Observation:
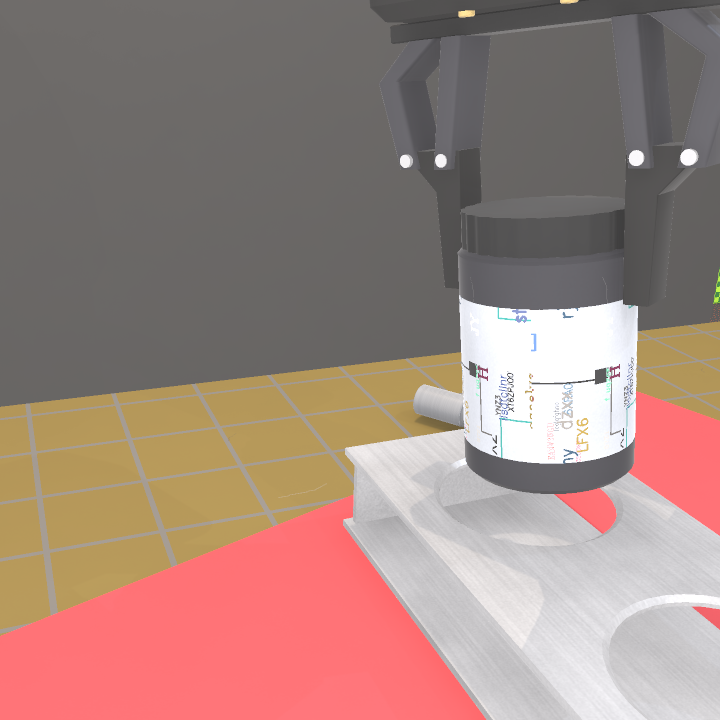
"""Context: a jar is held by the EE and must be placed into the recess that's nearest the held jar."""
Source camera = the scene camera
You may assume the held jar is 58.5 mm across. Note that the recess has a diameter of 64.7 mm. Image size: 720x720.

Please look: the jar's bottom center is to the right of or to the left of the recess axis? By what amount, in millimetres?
Right, 6.1 mm

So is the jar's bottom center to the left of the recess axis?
No

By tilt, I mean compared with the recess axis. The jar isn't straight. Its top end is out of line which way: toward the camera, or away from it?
away

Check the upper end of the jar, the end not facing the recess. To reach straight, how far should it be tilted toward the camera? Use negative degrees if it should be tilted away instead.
3°

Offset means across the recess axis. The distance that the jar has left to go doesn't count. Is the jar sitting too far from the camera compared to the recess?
No

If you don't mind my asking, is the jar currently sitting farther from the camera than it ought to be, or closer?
closer

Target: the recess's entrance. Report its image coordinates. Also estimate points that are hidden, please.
(527, 494)

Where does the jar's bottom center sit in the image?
(548, 460)

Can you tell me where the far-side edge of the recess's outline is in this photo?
(532, 456)

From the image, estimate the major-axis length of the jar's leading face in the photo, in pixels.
157 px

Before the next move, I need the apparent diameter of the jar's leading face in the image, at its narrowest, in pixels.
61 px

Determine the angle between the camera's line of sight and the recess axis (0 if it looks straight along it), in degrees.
61°

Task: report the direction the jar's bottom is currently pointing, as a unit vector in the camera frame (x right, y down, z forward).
[0.07, 0.96, 0.28]

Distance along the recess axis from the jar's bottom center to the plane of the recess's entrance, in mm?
17.3 mm

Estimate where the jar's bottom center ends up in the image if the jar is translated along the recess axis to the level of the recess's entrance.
(543, 503)
